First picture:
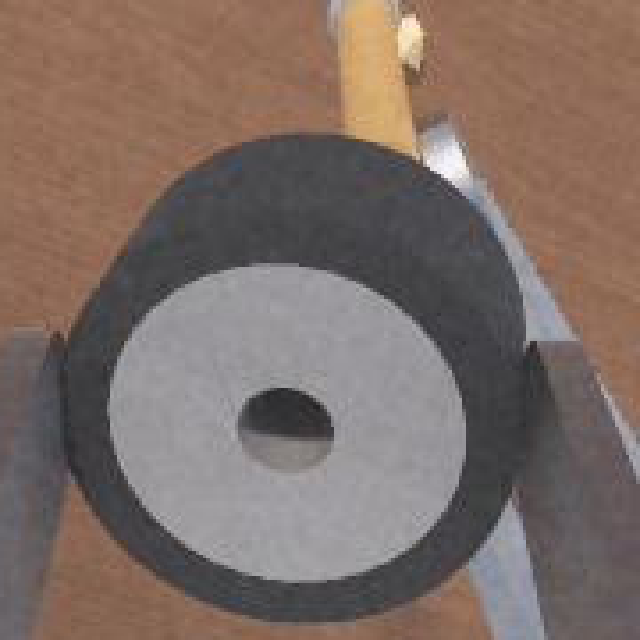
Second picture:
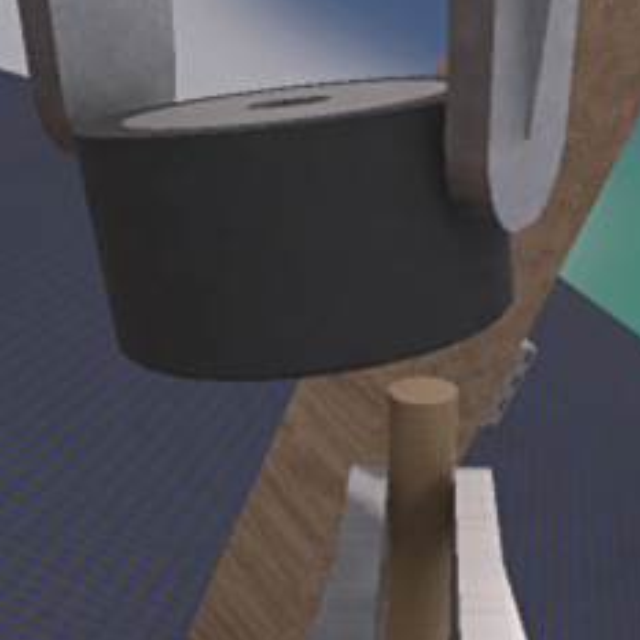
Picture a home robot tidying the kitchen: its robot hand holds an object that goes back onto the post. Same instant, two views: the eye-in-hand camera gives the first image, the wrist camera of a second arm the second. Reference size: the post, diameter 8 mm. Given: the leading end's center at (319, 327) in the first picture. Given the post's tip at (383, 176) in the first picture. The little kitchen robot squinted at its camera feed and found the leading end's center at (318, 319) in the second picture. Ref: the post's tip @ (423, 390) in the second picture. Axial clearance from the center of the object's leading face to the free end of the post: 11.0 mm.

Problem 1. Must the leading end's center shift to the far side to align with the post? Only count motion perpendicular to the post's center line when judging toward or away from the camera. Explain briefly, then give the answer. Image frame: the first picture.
The first picture: leading end at (319, 327), post at (383, 176)
The second picture: leading end at (318, 319), post at (423, 390)
Let g be the gap along the axis, d the offset away from the first picture's camera, and s the offset to the right in the first picture
s ≈ -7.4 mm
In the first picture it looks 14.0 mm out along the axis: 0.35 g + 0.93 d + 0.06 s = 14.0
In the second picture it looks 7.1 mm out along the axis: 0.92 g - 0.36 d - 0.14 s = 7.1
Solving: g = 11.0 mm, d = 11.4 mm
Answer: no
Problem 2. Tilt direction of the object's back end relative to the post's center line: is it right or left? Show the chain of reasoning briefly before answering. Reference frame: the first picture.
Leading end at (319, 327)
20 mm back along its center line: (288, 422)
If it were straight, that would be at (320, 426)
The difference has a component of 32.5 px left
At about 11.35 px/mm, that's 32.5 / 11.35 = 2.9 mm
Its back end leans asin(2.9 / 20) = 8° that way, so its leading end points right
Answer: left
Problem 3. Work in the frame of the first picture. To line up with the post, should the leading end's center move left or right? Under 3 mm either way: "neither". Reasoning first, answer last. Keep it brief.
Leading end at (319, 327), post at (383, 176)
Gap along the axis ≈ 11.0 mm
Pushed straight on, it lands at (319, 281)
Its miss has a component of 70.7 px left
Scale that way ≈ 9.57 px/mm
Offset = 70.7 / 9.57 = 7.4 mm
Answer: right
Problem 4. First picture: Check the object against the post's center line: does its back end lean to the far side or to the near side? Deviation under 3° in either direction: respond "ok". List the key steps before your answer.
Leading end at (319, 327)
20 mm back along its center line: (288, 422)
If it were straight, that would be at (320, 426)
The difference has a component of 4.4 px to the near side
At about 9.89 px/mm, that's 4.4 / 9.89 = 0.4 mm
Its back end leans asin(0.4 / 20) = 1° that way, so its leading end points to the far side
Answer: ok
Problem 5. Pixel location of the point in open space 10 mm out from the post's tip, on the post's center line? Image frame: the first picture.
(388, 213)
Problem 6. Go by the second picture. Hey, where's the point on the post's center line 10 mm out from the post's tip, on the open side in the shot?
(425, 306)
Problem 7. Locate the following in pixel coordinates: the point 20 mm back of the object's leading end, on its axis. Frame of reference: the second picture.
(290, 119)
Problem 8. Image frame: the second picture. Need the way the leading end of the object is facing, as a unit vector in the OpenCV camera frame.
[0.10, 0.91, 0.41]
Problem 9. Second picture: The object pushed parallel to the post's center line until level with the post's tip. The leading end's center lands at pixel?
(320, 416)
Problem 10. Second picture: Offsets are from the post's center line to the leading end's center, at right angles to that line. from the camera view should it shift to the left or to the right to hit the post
to the right
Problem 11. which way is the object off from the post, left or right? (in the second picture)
left
